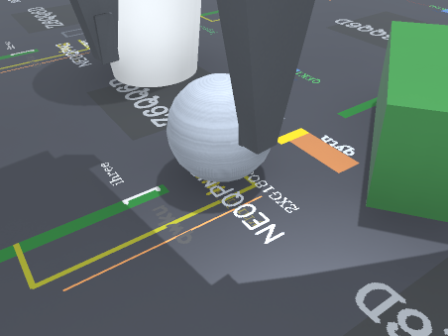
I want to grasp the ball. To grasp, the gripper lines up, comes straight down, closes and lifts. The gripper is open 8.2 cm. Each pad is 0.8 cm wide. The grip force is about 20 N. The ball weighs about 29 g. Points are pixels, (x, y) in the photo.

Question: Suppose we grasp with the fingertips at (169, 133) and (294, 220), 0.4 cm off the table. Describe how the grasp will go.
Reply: It's held firmly, and lifts cleanly.
